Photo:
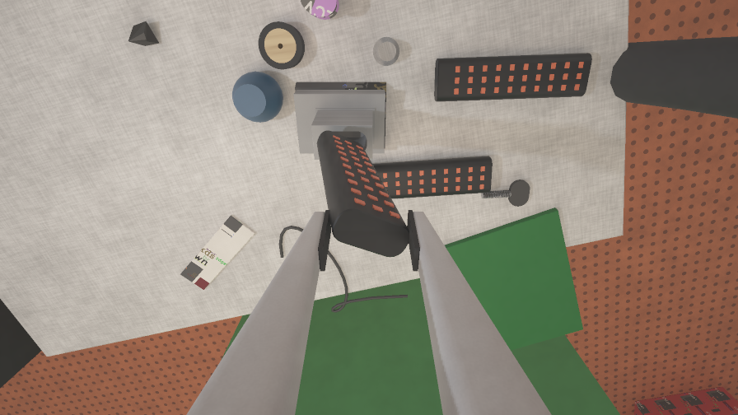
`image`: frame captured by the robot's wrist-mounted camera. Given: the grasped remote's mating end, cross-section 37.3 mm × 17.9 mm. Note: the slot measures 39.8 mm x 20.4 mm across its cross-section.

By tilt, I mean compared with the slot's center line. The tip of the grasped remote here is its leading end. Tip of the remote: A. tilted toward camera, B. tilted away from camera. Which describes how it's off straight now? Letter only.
B
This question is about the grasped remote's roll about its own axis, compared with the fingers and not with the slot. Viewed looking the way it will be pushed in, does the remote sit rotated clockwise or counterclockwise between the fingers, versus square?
clockwise
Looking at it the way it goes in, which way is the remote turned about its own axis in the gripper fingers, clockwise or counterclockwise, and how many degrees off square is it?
26° clockwise
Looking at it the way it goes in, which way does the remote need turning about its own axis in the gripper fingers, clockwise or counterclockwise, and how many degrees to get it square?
26° counterclockwise
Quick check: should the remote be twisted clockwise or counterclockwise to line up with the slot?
counterclockwise
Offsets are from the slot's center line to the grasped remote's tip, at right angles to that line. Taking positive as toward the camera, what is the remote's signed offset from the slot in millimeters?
+2.8 mm
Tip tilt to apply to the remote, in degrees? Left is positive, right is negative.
-9°
